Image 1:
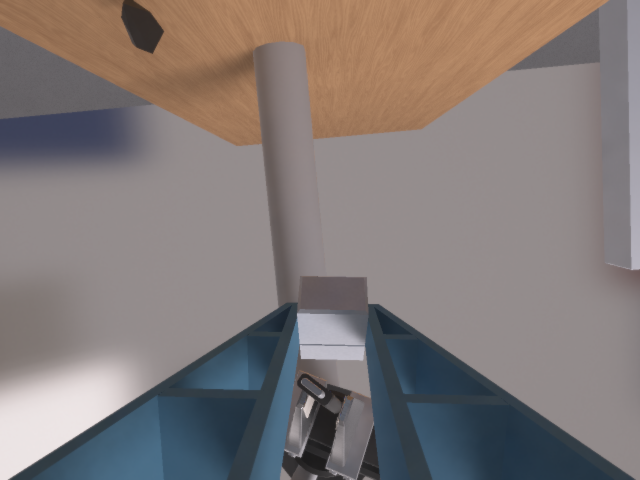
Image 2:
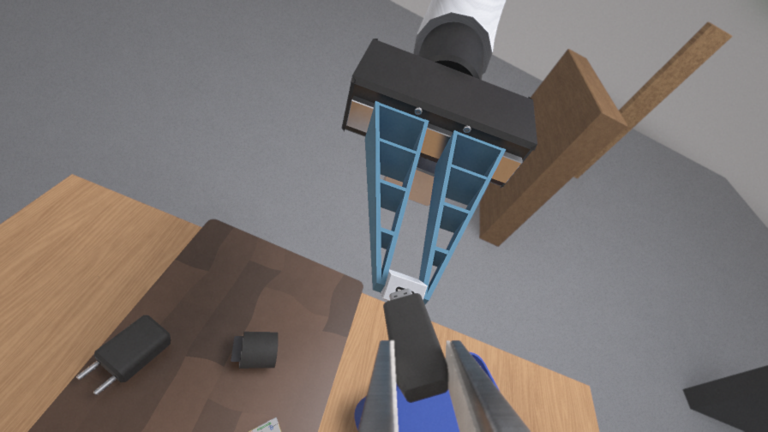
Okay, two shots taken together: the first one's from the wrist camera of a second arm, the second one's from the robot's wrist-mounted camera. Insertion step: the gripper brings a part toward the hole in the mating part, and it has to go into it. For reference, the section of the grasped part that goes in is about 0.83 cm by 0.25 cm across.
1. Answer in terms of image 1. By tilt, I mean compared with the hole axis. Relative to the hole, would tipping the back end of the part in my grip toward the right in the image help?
No
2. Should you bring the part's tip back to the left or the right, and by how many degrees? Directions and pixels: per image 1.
The right, 7°
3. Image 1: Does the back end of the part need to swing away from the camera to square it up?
No
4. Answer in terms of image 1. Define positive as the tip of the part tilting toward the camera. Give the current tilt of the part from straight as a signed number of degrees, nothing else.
18
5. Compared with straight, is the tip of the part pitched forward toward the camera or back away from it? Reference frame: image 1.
The tip is pitched forward toward the camera.
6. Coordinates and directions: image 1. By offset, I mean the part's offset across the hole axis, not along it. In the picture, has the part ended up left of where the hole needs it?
Yes
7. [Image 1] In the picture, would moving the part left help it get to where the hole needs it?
No
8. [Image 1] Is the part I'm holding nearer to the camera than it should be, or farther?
It's nearer than it should be.
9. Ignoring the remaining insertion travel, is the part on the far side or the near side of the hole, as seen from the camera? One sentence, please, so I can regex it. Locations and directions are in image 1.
It is on the near side.
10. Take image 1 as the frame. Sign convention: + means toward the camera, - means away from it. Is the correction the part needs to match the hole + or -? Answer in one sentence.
The correction is -.
